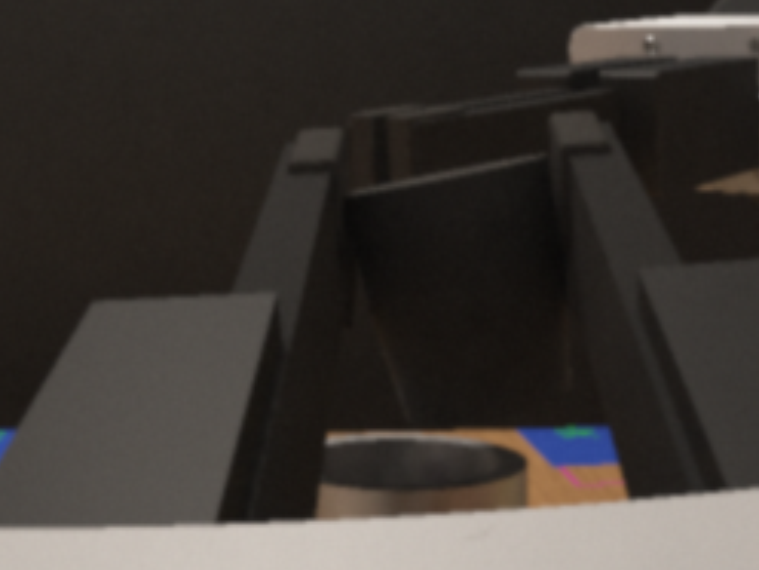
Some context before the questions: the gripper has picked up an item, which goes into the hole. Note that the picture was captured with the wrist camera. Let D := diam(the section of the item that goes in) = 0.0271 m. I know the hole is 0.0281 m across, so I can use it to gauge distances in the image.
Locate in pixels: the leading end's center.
(488, 402)
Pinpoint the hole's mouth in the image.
(400, 459)
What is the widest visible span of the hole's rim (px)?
205 px
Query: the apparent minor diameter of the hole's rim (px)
46 px
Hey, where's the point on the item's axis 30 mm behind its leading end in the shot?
(446, 189)
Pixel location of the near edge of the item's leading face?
(491, 418)
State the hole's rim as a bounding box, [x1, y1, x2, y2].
[297, 438, 502, 484]
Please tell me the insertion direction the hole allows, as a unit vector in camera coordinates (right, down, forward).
[-0.01, 1.00, -0.01]
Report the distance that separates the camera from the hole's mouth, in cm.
19.5 cm
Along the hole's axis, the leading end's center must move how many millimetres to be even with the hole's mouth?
7.7 mm
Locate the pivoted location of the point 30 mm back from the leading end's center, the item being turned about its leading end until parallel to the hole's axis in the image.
(491, 184)
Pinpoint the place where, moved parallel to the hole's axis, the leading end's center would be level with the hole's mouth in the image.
(488, 456)
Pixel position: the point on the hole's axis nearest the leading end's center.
(400, 404)
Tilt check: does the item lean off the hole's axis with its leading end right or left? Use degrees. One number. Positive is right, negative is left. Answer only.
12
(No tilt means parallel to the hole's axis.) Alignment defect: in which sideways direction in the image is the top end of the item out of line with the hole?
Left
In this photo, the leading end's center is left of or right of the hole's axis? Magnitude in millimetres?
Right, 12.1 mm
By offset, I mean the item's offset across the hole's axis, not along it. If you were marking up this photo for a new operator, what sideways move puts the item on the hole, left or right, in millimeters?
Left, 12.1 mm
